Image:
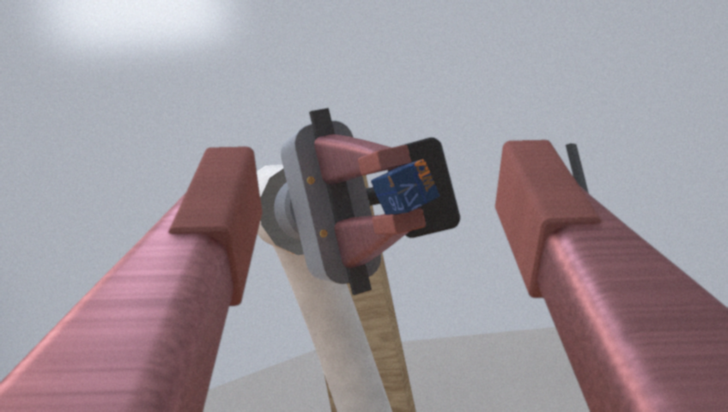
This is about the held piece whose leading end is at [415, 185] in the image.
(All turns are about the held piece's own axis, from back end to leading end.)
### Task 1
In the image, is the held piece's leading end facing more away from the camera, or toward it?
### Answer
toward

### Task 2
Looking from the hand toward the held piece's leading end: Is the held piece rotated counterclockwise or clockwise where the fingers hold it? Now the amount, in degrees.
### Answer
clockwise, 11°

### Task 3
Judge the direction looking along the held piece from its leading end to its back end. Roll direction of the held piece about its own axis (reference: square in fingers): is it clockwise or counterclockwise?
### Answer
counterclockwise

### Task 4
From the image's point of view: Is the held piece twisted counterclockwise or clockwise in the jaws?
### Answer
counterclockwise

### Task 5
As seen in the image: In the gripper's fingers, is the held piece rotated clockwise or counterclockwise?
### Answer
counterclockwise
